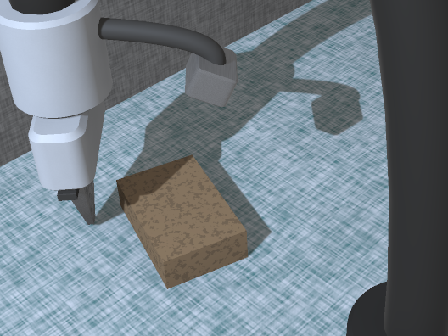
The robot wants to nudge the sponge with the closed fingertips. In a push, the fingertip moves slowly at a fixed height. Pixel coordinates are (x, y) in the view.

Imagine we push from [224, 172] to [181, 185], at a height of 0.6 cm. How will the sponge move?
It slides, and turns counterclockwise by about 15° (seen from above).
